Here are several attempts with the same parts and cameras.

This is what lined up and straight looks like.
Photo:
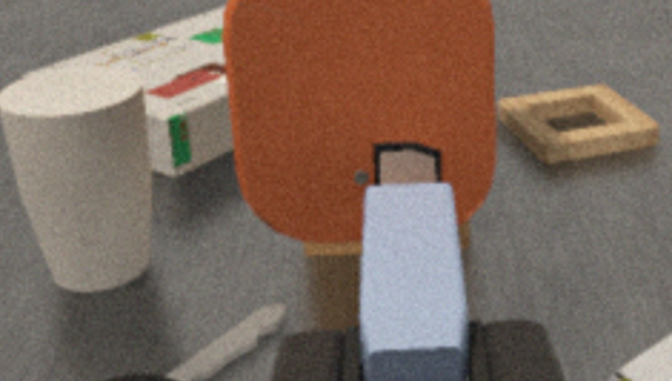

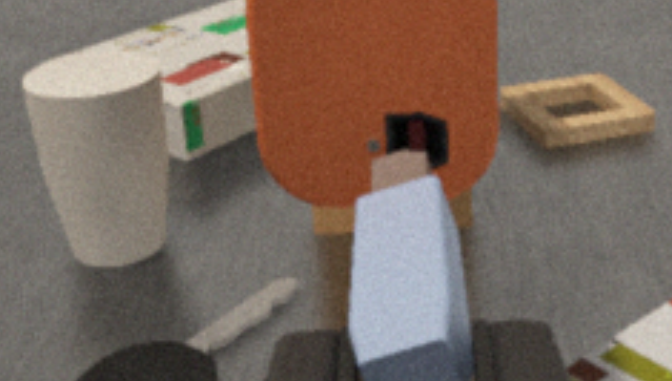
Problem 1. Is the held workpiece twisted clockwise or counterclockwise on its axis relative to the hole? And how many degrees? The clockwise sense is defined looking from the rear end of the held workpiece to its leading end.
16° counterclockwise

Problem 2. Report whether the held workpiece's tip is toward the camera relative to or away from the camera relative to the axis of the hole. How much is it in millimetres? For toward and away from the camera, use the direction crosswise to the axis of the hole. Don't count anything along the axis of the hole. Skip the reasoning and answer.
0 mm

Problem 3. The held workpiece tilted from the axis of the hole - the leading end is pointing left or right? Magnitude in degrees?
0°

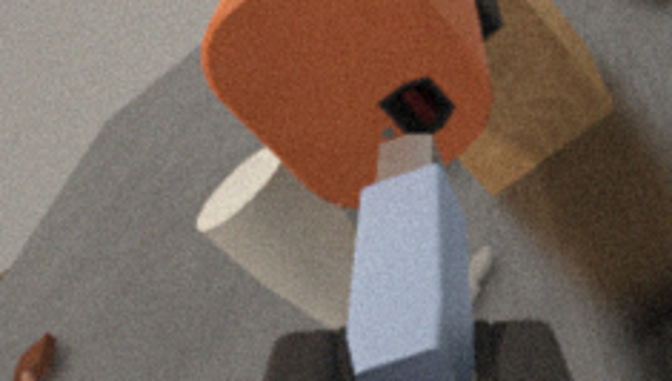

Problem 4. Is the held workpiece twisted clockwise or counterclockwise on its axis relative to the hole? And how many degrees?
18° clockwise

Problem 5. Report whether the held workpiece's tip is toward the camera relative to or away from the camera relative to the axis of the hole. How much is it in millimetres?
3 mm toward

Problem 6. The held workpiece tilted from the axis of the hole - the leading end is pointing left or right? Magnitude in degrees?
1° right

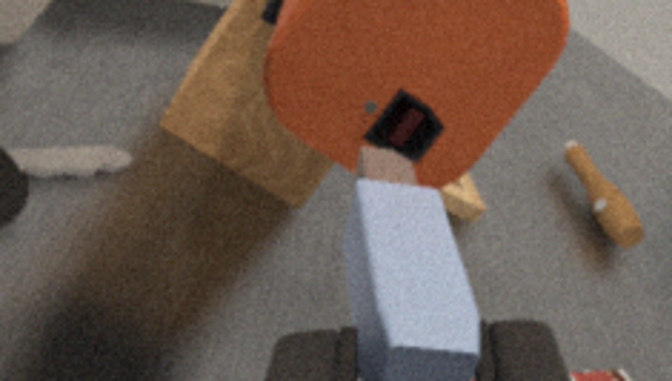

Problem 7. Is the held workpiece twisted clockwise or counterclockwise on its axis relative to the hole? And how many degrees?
23° counterclockwise

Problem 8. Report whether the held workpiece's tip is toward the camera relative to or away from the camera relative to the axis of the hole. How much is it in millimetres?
1 mm away

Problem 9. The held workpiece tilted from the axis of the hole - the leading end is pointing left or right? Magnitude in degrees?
6° left

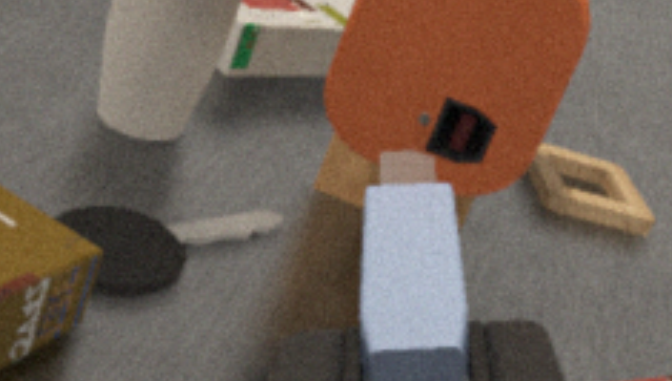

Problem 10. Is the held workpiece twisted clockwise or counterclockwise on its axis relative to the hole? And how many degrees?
23° counterclockwise

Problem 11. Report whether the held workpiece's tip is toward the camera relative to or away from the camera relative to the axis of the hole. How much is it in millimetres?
1 mm toward

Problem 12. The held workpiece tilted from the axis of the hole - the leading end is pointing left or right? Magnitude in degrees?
10° left

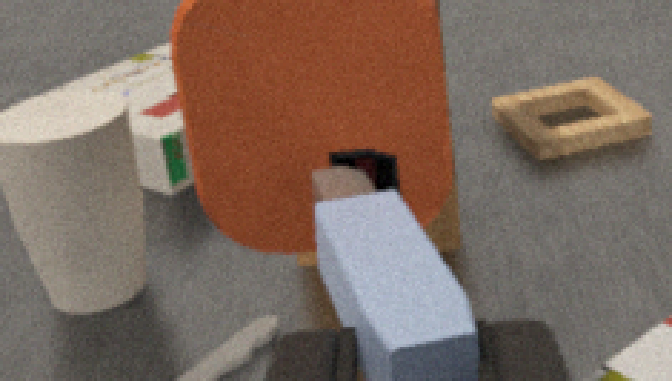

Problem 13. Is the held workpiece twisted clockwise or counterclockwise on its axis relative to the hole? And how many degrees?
4° clockwise

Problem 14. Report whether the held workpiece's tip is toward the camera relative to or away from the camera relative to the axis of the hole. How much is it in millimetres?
1 mm away

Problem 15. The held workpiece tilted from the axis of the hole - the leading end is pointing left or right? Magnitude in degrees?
14° left

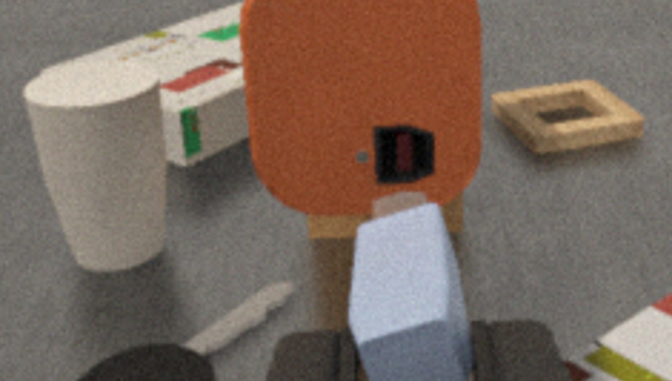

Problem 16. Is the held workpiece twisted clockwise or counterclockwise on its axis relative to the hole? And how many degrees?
15° counterclockwise

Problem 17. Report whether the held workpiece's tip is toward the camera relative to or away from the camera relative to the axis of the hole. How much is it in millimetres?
2 mm away
